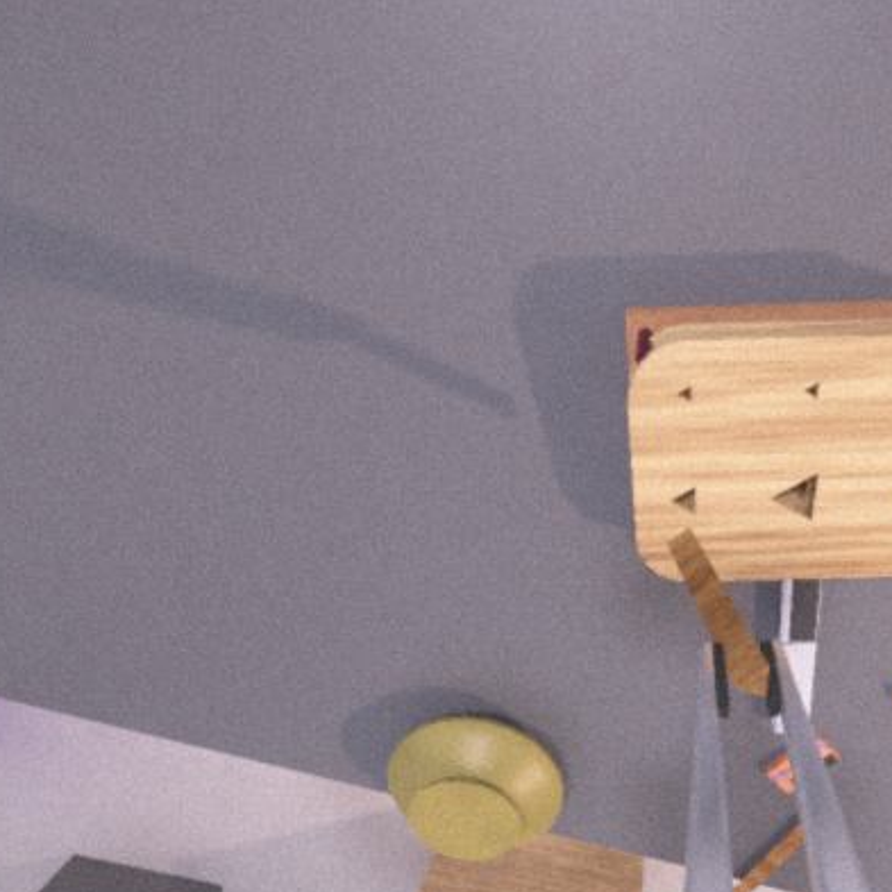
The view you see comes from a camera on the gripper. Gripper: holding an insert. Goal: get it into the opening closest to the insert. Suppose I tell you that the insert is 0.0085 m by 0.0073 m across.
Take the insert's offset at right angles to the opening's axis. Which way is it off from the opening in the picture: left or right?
Left
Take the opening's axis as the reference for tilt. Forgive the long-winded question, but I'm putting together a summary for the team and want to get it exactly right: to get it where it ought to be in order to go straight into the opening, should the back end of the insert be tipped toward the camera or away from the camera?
Away
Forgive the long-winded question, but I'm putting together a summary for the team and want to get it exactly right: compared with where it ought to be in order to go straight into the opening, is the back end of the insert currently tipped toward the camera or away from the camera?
Toward
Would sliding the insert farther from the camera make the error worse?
No
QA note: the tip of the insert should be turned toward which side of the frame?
Right
